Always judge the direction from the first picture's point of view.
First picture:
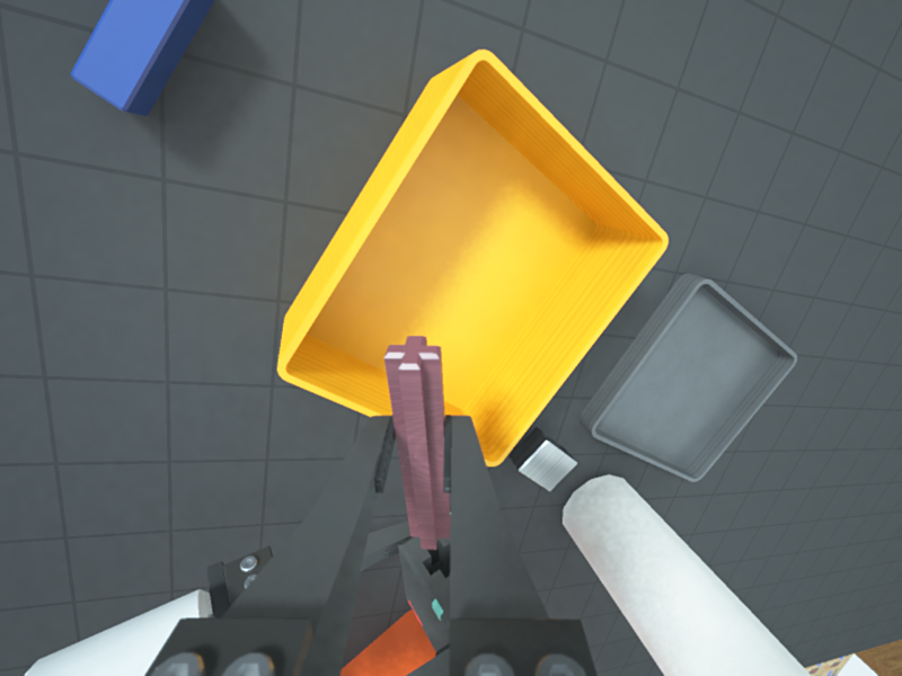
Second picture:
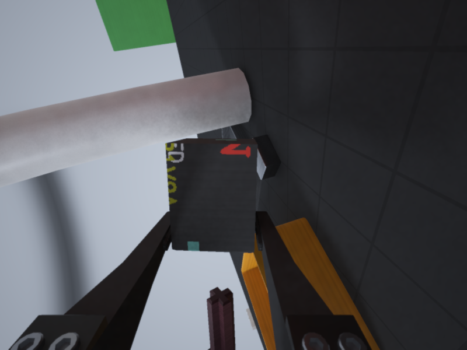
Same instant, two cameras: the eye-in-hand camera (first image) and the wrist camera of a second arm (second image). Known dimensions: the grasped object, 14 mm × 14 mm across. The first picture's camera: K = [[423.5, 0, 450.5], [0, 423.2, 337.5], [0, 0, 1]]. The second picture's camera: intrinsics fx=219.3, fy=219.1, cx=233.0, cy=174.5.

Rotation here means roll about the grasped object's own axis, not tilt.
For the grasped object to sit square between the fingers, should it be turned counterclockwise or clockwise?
counterclockwise
